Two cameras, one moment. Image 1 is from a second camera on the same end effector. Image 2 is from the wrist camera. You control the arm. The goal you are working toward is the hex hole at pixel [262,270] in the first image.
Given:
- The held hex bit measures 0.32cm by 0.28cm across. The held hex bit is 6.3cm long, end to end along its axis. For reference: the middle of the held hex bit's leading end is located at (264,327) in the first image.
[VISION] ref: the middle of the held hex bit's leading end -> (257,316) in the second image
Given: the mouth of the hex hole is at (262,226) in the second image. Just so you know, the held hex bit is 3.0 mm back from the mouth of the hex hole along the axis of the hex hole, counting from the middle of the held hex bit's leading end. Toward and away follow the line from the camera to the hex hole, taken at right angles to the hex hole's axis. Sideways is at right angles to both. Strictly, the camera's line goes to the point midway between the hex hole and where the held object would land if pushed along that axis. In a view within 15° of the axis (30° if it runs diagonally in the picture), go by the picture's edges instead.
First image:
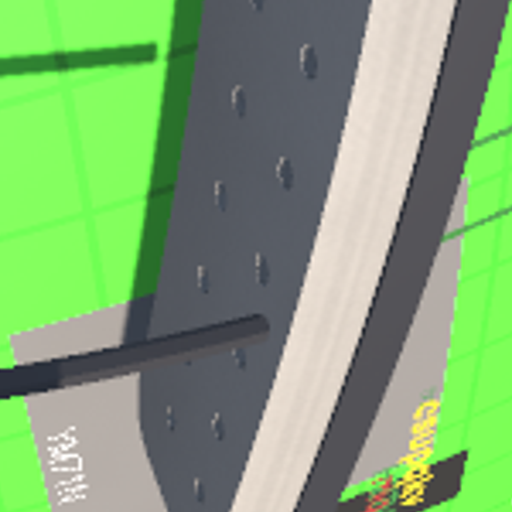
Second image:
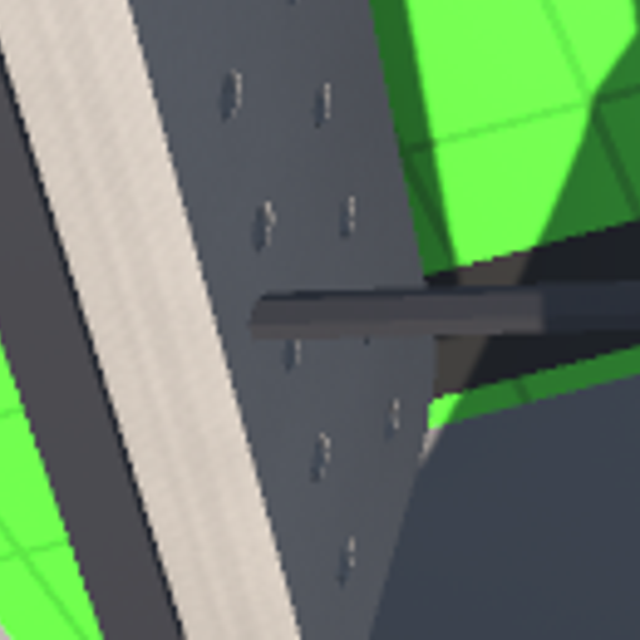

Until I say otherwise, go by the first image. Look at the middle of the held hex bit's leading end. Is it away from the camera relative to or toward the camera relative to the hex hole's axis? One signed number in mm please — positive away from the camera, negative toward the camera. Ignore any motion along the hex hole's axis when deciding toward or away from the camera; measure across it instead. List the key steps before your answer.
The first image: tip at (264,327), hex hole at (262,270)
The second image: tip at (257,316), hex hole at (262,226)
Let g be the gap along the axis, d the offset away from the first image's camera, and s the offset downward in the first image
s ≈ 6.1 mm
In the first image it looks 0.6 mm out along the axis: 0.92 g + 0.38 d - 0.01 s = 0.6
In the second image it looks 6.1 mm across the axis (down is positive): -1.0 d + 0.07 s = 6.1
Solving: g = 3.1 mm, d = -5.7 mm
=> -5.7
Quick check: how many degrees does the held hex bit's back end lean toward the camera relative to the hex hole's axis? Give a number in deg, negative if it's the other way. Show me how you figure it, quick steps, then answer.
If it were straight, the held hex bit would be seen about 68° from end-on
It's seen about 65° from end-on
Its back end leans 68 - 65 = 3° toward the camera, so its tip points away from the camera
=> 3
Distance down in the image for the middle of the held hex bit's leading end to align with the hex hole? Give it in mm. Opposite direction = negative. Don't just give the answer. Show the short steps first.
Tip at (264,327), hex hole at (262,270)
Gap along the axis ≈ 3.0 mm
Pushed straight in, it lands at (290,321)
Its miss has a component of 55.5 px down in the image
Scale that way ≈ 9.12 px/mm
Offset = 55.5 / 9.12 = 6.1 mm
=> -6.1
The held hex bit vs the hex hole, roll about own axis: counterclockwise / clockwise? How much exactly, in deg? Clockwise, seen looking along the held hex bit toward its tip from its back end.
Can't tell exactly from this view: somewhere between 25° clockwise and 4° counterclockwise. A closer look or another angle would help.
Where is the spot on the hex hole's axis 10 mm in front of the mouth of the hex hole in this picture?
(176,285)
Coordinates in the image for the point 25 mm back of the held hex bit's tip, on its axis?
(31,378)
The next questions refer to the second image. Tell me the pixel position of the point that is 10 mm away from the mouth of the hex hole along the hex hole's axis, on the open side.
(384,216)
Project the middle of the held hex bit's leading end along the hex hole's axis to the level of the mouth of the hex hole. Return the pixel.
(217,320)
